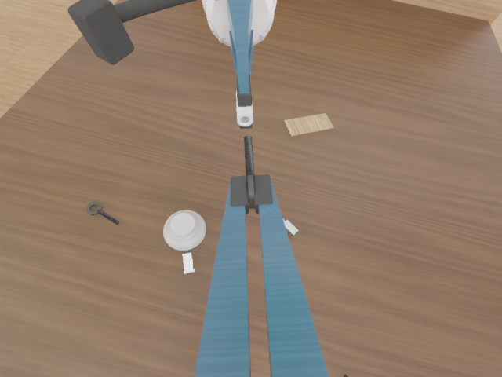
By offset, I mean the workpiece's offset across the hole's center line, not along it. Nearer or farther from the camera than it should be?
farther

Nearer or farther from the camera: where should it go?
nearer

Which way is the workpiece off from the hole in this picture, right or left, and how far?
Right, 1 mm
